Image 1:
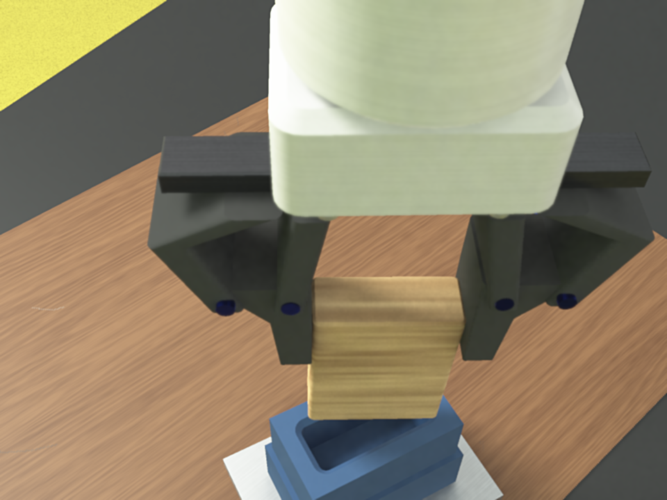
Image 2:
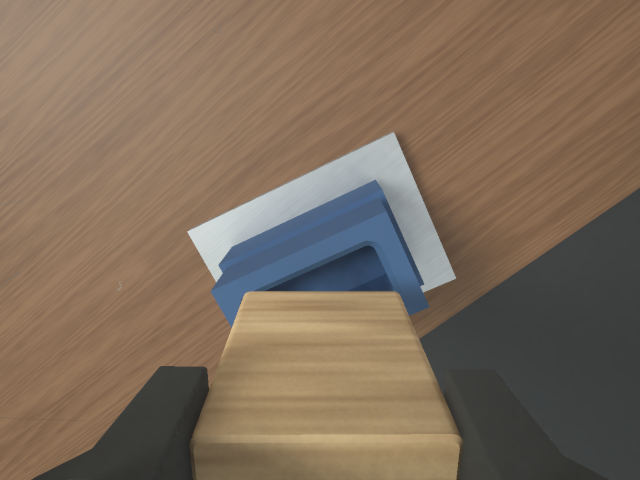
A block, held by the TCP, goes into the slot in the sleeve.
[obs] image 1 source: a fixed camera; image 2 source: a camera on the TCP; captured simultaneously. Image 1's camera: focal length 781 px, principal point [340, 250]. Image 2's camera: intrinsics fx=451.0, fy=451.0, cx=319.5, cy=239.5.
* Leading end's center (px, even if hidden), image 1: [371, 397]
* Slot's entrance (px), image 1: [366, 421]
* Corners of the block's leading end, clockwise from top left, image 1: [309, 377], [429, 376], [434, 416], [310, 418]
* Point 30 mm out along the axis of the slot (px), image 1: [371, 372]
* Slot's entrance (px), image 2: [319, 299]
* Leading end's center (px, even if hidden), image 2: [321, 318]
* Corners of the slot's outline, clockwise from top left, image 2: [244, 302], [372, 244], [396, 296], [270, 349]
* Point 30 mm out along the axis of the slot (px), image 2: [316, 352]
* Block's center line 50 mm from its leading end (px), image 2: [326, 469]
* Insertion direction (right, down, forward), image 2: [0.03, -0.27, 0.96]
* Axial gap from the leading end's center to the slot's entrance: 14 mm
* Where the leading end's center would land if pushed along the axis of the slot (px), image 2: [322, 296]
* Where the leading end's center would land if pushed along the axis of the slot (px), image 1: [369, 419]
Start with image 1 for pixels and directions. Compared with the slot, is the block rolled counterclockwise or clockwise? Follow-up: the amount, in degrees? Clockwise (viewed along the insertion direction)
Clockwise, 26°
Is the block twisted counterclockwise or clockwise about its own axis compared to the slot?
Clockwise
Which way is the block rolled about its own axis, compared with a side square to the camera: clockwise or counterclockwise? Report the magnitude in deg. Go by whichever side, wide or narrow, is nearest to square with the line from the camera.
Counterclockwise, 13°
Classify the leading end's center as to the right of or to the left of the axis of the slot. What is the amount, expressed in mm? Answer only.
Right, 1 mm
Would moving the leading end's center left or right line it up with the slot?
Left
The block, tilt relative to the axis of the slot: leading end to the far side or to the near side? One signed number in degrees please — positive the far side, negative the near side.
1
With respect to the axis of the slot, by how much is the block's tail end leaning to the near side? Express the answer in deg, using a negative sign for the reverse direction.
1
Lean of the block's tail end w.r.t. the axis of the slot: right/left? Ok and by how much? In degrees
Right, 2°
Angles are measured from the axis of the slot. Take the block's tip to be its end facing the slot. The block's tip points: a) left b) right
a
